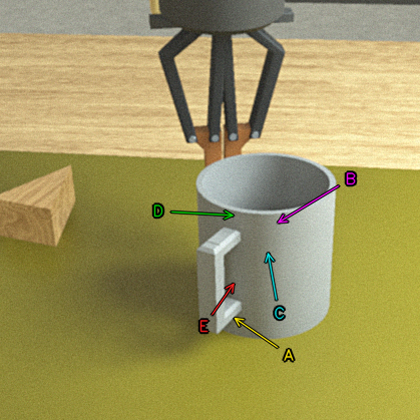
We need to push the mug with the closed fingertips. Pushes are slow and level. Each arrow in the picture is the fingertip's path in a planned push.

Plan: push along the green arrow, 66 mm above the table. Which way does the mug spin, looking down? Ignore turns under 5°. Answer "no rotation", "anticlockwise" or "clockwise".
no rotation

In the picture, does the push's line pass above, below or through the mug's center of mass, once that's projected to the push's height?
Through it

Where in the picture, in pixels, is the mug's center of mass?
(261, 257)

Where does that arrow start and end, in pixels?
From (171, 211) to (232, 215)
